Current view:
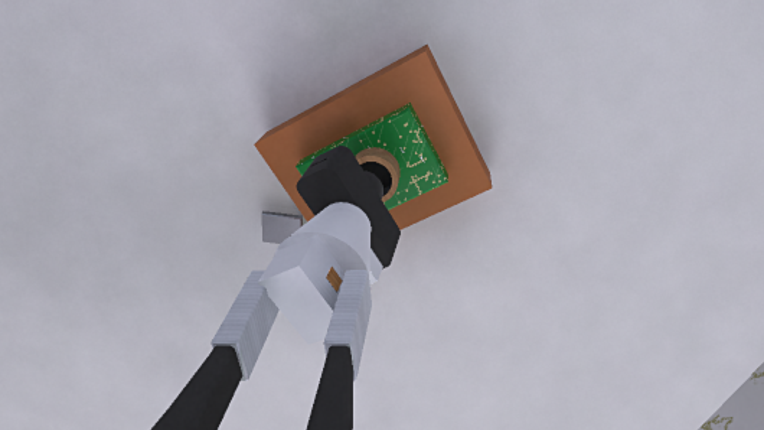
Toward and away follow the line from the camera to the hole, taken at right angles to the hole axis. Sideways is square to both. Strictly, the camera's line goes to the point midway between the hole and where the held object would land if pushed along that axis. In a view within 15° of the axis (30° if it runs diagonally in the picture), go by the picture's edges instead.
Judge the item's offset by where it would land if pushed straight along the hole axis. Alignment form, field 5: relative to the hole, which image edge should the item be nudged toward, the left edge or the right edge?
Right edge

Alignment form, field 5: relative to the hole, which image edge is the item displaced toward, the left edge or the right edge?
Left edge

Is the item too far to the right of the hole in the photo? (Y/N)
N

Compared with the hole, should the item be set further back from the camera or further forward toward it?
Further back

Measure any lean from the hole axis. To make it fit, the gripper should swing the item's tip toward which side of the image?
Left

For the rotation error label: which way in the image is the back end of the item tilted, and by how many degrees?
Left, 3°

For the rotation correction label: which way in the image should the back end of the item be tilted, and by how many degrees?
Right, 3°

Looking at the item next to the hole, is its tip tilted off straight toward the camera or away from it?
Its tip is tilted off toward the camera.

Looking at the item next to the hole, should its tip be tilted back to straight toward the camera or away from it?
Its tip should be tilted back away from the camera.

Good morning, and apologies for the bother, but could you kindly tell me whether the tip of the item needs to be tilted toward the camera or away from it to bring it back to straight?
Away
